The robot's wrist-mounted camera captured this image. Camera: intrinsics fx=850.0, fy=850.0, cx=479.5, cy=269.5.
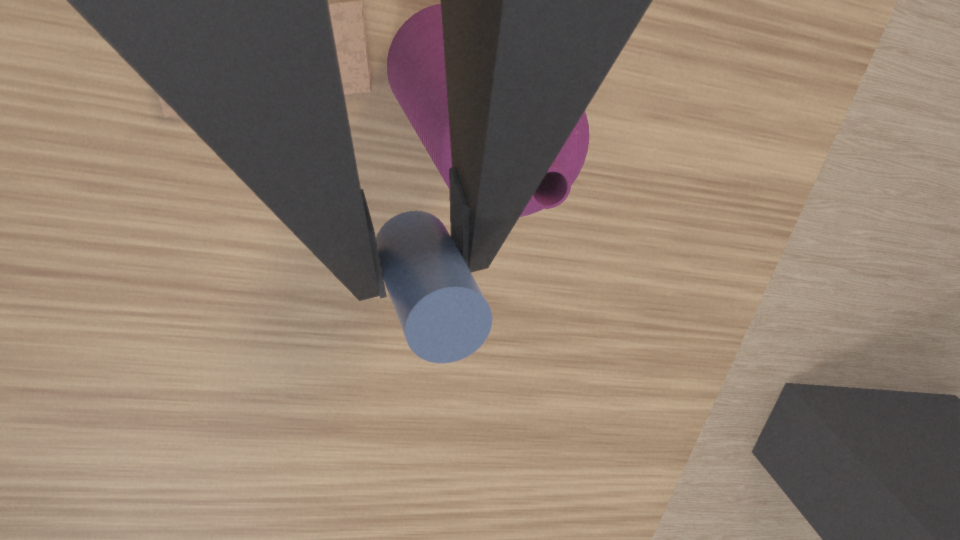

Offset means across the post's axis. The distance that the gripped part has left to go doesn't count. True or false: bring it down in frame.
True
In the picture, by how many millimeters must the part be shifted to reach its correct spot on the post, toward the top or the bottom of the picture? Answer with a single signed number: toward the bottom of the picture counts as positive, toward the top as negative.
+6.0 mm
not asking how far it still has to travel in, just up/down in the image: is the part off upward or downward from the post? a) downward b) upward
b
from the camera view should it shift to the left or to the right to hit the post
to the right
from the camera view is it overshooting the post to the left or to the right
to the left
